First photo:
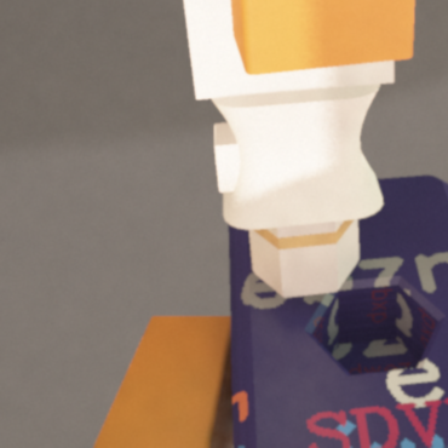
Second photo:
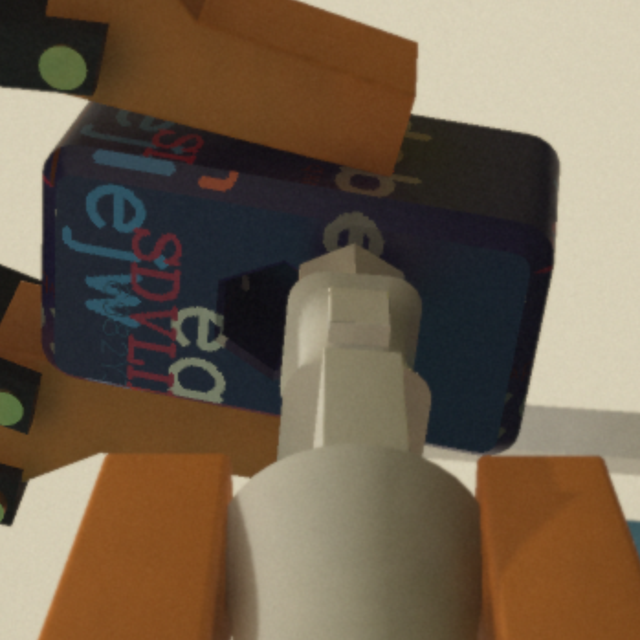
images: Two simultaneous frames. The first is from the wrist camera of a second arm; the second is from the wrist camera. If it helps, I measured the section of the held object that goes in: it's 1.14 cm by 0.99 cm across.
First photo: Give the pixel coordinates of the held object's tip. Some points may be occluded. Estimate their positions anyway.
(306,268)

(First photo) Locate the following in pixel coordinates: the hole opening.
(375,322)

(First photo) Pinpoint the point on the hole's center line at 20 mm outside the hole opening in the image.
(379,170)

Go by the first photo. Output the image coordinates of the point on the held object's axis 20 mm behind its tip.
(295,99)

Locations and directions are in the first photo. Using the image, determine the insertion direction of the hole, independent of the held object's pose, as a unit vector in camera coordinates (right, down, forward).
[-0.01, 0.83, 0.55]

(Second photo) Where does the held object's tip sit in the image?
(348,291)

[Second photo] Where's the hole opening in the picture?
(278,321)

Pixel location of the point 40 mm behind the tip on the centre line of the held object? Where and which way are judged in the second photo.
(354,608)

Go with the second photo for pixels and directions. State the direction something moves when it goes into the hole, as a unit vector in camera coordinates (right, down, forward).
[0.16, -0.45, 0.88]

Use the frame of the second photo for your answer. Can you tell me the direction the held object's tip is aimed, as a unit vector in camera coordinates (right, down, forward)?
[-0.01, -0.45, 0.89]

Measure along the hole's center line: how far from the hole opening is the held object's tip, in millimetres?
2 mm

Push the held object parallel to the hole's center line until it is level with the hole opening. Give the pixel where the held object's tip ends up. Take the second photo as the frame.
(352,280)

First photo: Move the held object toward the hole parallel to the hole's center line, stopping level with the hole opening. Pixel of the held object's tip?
(307,282)

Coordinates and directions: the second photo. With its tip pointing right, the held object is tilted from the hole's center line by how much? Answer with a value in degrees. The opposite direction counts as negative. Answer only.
-9

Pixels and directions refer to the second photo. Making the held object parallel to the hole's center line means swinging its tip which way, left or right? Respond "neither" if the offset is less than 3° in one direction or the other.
Right

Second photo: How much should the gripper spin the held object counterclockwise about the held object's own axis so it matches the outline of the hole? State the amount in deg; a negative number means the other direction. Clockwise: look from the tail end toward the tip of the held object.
-1

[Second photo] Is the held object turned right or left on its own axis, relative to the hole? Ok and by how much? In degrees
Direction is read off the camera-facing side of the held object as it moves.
Left, 1°

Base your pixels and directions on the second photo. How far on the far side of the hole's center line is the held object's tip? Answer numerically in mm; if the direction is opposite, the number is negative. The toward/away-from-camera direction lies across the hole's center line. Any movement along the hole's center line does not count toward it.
-8

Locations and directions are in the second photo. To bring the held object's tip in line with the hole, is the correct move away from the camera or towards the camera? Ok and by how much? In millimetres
Away, 8 mm
